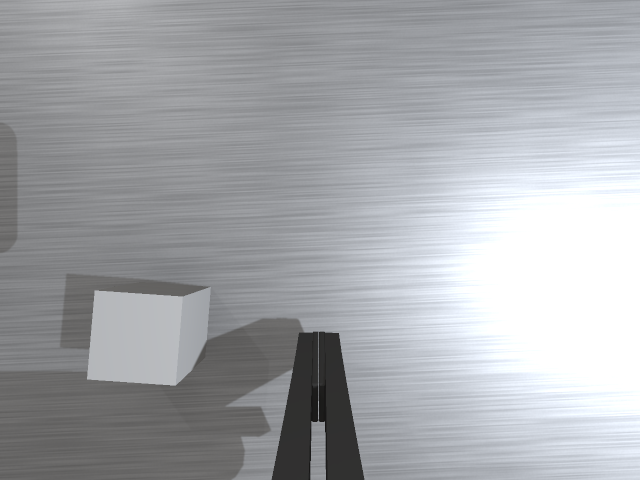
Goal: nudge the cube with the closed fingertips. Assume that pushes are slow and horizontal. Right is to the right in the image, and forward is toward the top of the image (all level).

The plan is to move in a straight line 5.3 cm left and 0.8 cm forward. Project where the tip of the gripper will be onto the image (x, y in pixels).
[177, 327]

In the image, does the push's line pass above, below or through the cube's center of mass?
Through it

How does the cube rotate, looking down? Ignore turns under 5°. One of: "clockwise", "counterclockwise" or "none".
none
